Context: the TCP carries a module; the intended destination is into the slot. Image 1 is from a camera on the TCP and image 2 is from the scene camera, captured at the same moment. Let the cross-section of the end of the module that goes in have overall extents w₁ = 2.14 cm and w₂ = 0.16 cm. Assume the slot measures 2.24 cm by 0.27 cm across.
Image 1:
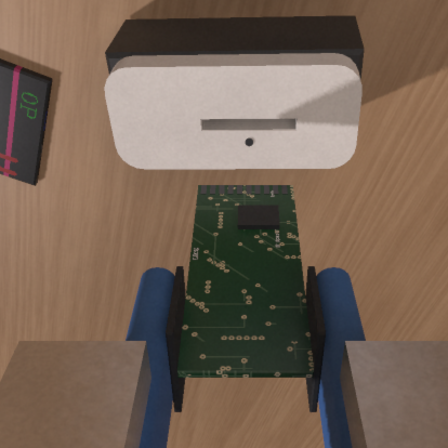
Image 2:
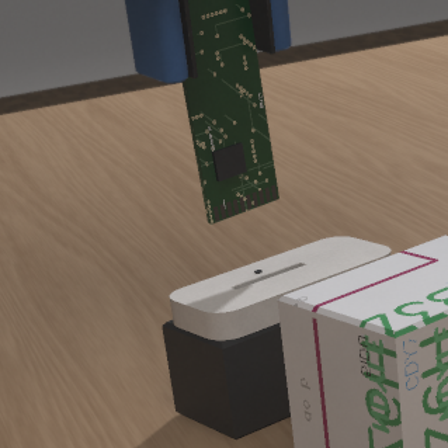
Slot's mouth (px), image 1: (248, 124)
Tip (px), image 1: (245, 187)
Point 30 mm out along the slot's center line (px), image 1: (241, 193)
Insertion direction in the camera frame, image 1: [0.05, -0.69, 0.72]
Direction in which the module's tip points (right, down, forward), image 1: [0.00, -0.69, 0.72]
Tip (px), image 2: (244, 211)
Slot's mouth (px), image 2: (268, 275)
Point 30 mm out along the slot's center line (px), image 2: (254, 157)
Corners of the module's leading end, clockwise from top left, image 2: (208, 223), (275, 198), (279, 199), (211, 224)
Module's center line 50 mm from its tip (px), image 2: (209, 4)
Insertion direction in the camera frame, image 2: [0.11, 0.87, 0.49]
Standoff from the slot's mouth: 15 mm
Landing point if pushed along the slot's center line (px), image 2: (251, 269)
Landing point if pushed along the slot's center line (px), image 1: (248, 153)
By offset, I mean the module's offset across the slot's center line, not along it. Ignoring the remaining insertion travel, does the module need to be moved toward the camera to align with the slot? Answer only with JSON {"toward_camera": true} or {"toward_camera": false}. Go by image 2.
{"toward_camera": true}
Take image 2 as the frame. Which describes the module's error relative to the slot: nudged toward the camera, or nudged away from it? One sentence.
It's nudged away from the camera.
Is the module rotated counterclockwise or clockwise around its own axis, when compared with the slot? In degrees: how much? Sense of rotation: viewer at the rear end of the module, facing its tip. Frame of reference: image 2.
Clockwise, 2°
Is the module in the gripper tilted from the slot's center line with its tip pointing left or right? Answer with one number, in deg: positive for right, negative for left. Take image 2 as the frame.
2
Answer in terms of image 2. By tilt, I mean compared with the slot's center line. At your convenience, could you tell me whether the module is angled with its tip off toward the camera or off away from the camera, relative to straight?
Away
